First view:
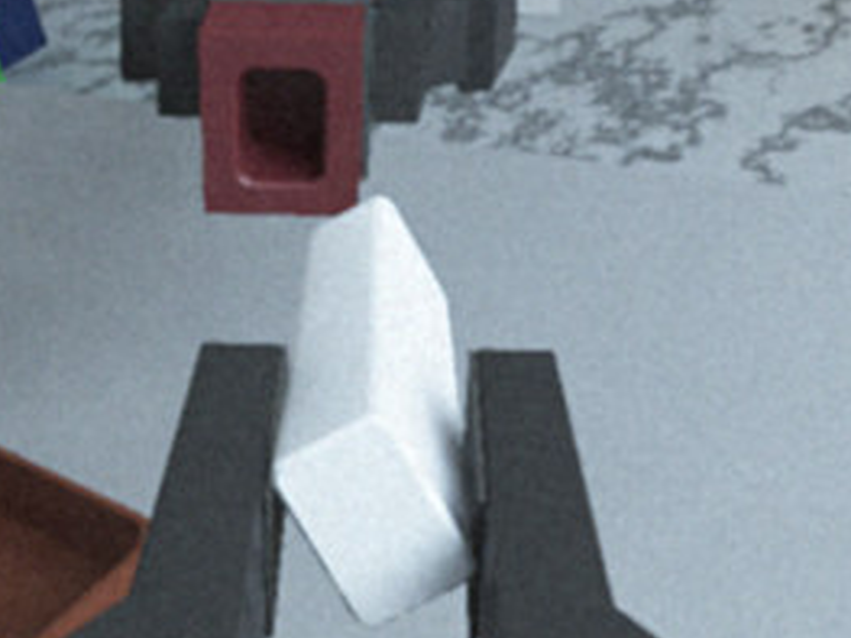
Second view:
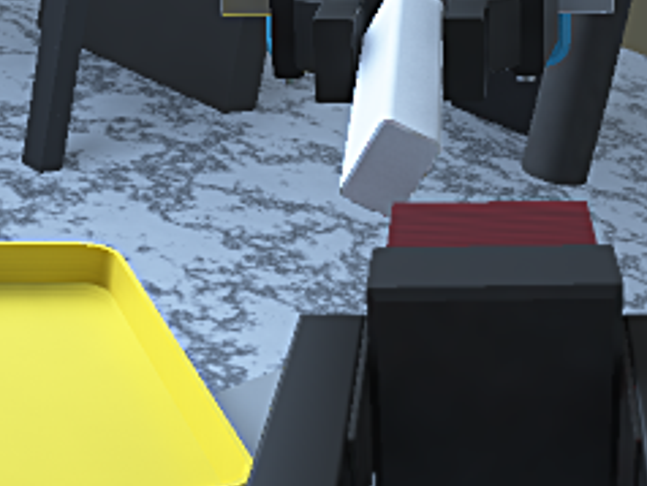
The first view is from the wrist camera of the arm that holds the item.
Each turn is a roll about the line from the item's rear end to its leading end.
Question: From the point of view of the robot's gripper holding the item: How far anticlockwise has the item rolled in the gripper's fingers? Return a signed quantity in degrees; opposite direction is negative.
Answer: 30
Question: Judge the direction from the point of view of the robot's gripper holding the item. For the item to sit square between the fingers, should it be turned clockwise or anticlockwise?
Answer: Clockwise
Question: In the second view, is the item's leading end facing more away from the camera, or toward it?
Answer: Toward
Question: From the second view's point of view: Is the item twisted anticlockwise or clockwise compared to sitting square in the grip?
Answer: Clockwise
